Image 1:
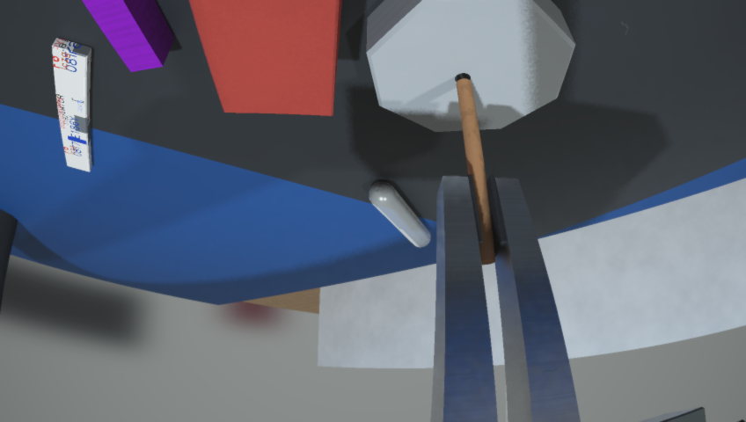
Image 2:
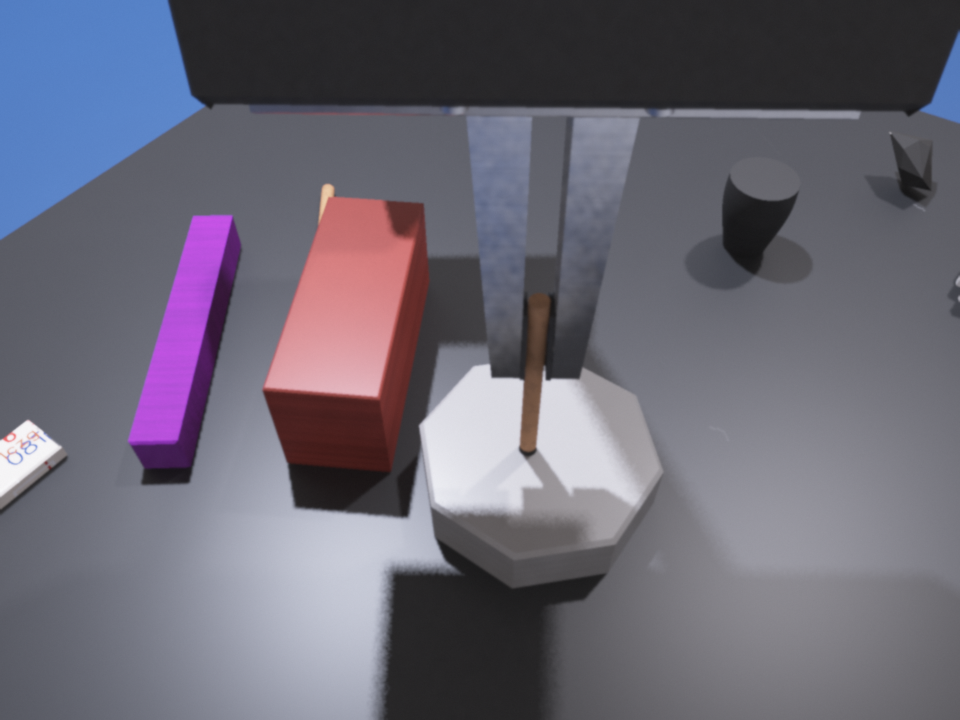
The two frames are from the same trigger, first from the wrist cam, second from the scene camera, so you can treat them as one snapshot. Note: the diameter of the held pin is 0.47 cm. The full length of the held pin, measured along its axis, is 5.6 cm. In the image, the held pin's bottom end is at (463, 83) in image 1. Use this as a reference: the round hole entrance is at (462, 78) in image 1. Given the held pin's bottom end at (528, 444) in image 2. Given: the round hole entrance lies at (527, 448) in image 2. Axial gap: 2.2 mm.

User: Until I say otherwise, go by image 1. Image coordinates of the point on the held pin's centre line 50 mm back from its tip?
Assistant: (483, 238)
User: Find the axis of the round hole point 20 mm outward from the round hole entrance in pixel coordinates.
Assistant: (470, 130)
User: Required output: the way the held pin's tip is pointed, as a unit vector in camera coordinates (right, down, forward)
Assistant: [0.00, -0.92, 0.38]
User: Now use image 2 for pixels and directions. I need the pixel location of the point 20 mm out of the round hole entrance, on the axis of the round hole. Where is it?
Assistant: (531, 405)
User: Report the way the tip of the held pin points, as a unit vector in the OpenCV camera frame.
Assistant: [0.00, 0.64, 0.77]
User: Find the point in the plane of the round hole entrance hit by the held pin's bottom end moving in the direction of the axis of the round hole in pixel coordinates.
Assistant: (527, 448)
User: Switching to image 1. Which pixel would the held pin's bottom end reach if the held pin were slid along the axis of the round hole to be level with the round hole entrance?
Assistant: (462, 78)
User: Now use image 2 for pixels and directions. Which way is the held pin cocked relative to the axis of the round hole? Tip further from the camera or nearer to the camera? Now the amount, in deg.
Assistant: 0 deg
